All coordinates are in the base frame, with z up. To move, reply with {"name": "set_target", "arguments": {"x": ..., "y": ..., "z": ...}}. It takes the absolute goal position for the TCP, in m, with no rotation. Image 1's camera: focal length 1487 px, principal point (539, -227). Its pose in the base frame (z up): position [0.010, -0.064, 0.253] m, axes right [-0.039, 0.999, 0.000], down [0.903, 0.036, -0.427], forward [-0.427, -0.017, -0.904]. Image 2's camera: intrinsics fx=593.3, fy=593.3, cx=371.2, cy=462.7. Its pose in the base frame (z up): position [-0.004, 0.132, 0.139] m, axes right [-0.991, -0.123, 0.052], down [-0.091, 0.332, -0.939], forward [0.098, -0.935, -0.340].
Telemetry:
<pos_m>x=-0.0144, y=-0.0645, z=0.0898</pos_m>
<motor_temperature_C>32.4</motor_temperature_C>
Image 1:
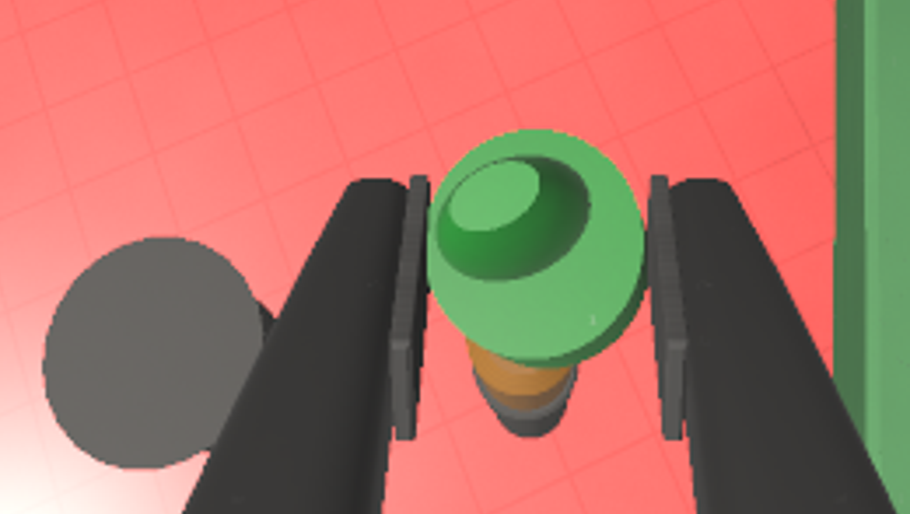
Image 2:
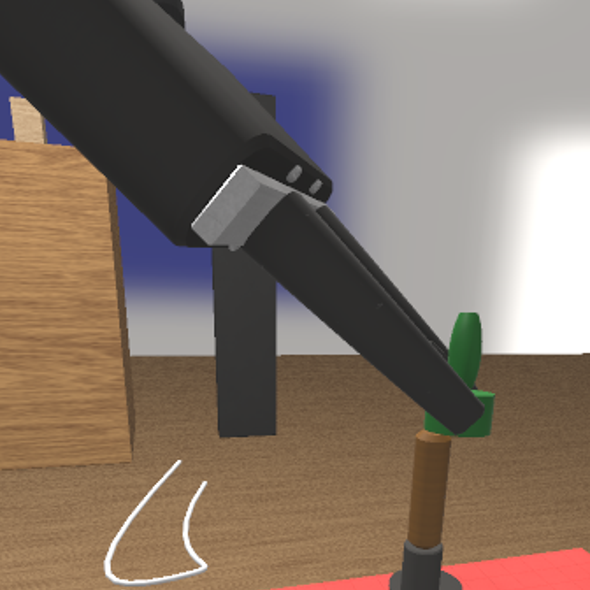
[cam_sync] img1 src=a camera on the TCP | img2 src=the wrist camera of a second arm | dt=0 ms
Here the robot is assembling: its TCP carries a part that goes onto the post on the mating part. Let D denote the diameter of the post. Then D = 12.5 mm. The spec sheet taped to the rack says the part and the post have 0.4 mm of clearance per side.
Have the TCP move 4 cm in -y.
{"name": "set_target", "arguments": {"x": -0.0144, "y": -0.1045, "z": 0.0898}}
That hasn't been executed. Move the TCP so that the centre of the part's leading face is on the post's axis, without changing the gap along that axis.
{"name": "set_target", "arguments": {"x": -0.0068, "y": -0.0670, "z": 0.0898}}
